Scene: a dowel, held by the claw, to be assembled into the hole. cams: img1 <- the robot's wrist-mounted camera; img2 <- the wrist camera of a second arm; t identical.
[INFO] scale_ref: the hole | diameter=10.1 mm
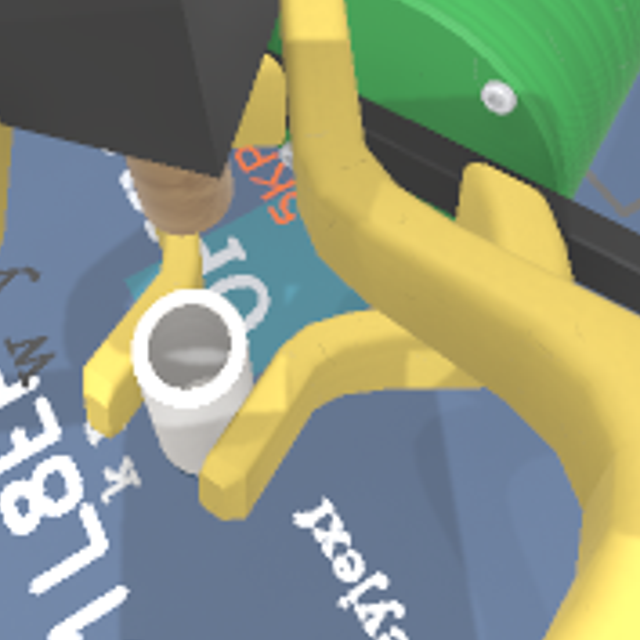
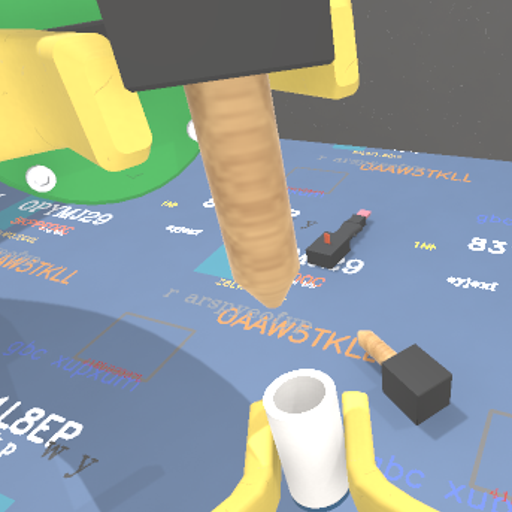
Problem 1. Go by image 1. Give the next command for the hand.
Shift the dowel 3.7 mm left and 3.8 mm closer to the camera. Then push it straight in.
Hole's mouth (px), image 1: (189, 345)
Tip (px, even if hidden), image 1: (193, 216)
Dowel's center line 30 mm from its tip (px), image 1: (153, 66)
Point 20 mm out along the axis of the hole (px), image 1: (171, 276)
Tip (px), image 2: (273, 303)
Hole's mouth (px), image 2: (299, 394)
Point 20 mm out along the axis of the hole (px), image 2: (279, 308)
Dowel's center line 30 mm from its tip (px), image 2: (229, 93)
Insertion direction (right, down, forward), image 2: [0.10, 0.81, 0.58]
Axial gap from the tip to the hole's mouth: 24.5 mm
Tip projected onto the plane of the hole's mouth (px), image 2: (300, 414)
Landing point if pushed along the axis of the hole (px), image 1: (211, 306)
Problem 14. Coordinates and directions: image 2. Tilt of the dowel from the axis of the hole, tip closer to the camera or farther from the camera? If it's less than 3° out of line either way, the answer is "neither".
neither
